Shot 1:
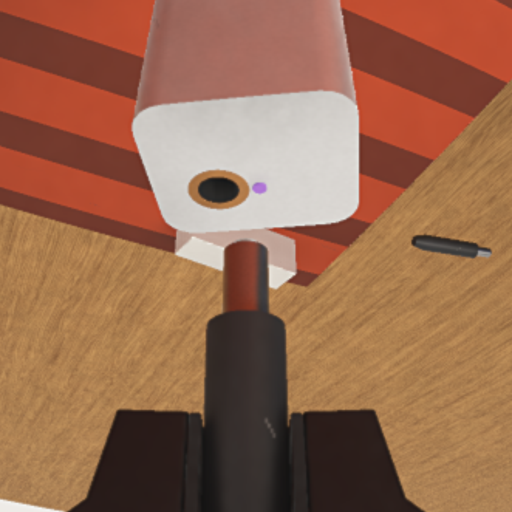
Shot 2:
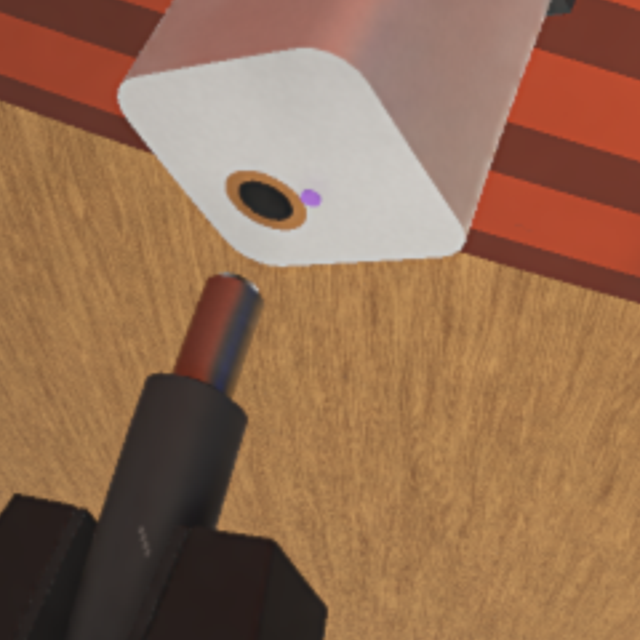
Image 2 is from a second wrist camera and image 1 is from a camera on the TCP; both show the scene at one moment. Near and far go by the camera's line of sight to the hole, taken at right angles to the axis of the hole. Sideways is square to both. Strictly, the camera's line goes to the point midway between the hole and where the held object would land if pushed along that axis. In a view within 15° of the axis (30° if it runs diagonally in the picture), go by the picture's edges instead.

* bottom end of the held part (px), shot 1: (245, 247)
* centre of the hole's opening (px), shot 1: (218, 190)
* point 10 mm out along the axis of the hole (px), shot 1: (216, 250)
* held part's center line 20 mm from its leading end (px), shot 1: (245, 401)
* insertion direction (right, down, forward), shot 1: [0.01, -0.75, 0.66]
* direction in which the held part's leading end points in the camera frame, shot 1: [0.00, -0.78, 0.63]
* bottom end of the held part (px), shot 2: (238, 285)
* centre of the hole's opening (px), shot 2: (265, 200)
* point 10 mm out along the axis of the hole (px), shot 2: (226, 290)
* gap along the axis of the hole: 11.6 mm
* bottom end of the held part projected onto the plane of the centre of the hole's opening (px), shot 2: (284, 178)
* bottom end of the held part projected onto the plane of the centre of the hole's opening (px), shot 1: (246, 175)

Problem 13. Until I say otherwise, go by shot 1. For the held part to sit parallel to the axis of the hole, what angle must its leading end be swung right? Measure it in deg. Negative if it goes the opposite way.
0

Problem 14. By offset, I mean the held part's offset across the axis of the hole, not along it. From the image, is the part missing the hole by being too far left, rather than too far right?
No

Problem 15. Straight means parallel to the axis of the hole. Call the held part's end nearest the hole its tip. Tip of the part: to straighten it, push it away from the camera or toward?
Away

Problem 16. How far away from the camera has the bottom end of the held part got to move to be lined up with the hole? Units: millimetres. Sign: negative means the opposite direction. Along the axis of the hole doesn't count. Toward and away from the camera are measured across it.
3.3

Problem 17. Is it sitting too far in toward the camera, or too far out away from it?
Too far in toward the camera

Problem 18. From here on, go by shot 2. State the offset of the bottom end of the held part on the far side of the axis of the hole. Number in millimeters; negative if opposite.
-4.9

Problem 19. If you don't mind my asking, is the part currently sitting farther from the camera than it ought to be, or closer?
closer
